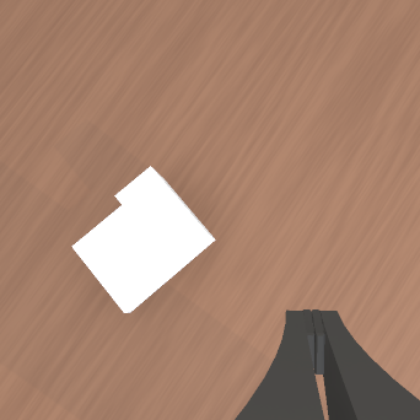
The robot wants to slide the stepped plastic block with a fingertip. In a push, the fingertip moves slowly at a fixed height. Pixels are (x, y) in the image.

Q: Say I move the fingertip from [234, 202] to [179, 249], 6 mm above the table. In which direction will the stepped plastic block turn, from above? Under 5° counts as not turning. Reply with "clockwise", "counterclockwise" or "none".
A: clockwise
